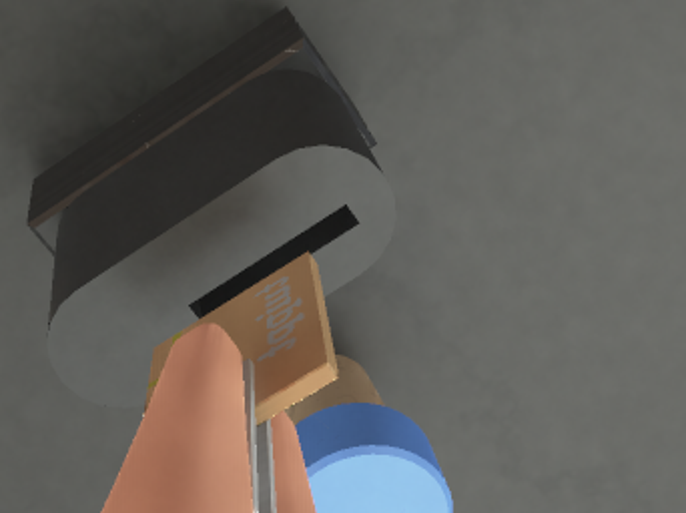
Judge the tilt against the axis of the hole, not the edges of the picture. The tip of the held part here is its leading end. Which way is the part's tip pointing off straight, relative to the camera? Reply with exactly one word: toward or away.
away
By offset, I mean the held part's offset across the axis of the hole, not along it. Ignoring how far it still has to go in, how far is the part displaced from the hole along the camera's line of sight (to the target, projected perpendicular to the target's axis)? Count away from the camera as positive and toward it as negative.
+0.8 mm
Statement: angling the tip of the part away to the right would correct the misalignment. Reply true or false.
false
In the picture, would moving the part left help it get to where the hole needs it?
No
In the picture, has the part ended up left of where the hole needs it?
Yes
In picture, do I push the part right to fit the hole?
Yes
